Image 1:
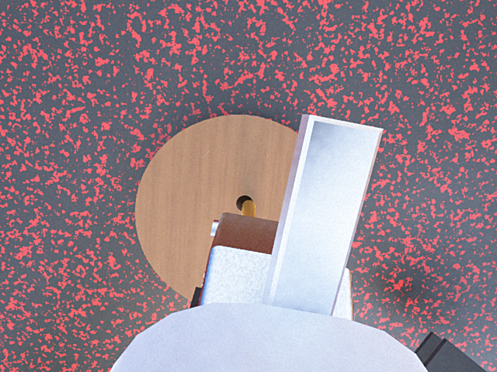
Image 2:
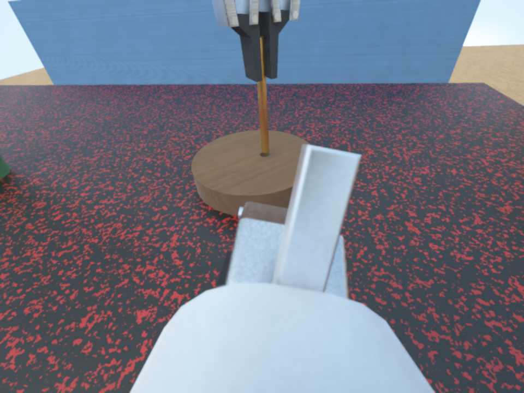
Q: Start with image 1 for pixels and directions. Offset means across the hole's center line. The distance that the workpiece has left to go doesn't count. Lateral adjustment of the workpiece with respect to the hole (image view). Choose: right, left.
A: Left
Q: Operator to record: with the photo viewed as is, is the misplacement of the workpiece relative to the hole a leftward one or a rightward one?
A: Rightward
